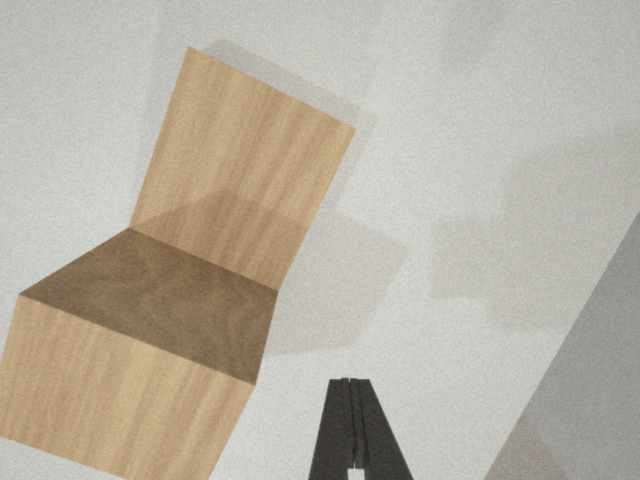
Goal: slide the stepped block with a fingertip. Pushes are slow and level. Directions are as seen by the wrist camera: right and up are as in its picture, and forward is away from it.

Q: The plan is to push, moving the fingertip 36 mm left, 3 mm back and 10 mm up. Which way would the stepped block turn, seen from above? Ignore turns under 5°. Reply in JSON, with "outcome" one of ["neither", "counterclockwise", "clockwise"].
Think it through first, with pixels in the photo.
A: The push goes from (348, 390) to (223, 358).
In the photo, it goes mostly left.
The center of mass is at (182, 300). Projected to the push's height, it's at (153, 341).
The push's line passes through the center of mass.
Pushing left, through the center of mass, slides it with almost no turn.
Answer: {"outcome": "neither"}

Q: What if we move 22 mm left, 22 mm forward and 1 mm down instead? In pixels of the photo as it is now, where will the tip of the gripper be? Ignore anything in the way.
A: (280, 370)

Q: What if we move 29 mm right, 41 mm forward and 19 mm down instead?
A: (413, 398)

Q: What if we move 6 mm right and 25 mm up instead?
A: (370, 304)

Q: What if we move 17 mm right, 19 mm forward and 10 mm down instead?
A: (394, 397)

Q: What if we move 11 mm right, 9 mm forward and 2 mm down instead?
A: (382, 384)

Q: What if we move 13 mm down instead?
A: (348, 434)

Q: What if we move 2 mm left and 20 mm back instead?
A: (347, 422)

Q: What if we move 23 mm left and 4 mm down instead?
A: (269, 404)
